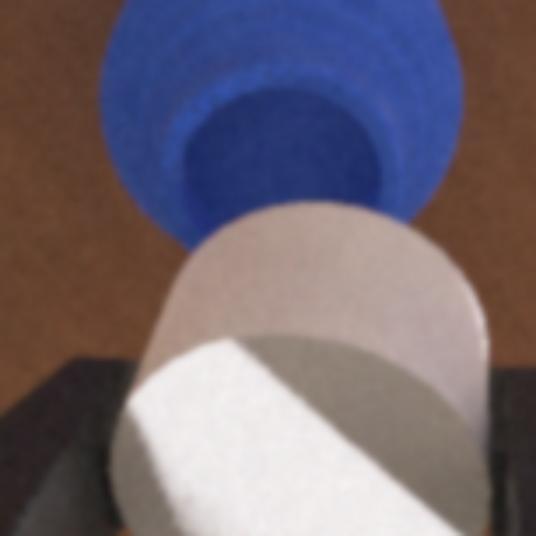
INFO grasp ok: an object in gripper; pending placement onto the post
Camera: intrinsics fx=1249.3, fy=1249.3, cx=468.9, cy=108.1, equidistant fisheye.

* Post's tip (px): x=280, y=182
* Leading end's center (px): x=324, y=346
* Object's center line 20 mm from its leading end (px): x=307, y=439
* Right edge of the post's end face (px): x=399, y=179
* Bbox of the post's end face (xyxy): [161, 70, 399, 286]
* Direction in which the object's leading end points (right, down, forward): [0.00, -0.37, 0.93]
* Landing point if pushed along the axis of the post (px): x=317, y=225
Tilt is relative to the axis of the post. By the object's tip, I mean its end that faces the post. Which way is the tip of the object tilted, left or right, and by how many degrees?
Right, 8 degrees
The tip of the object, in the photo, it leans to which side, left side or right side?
right
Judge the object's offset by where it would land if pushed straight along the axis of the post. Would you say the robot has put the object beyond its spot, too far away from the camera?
Yes
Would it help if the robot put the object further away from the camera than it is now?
No
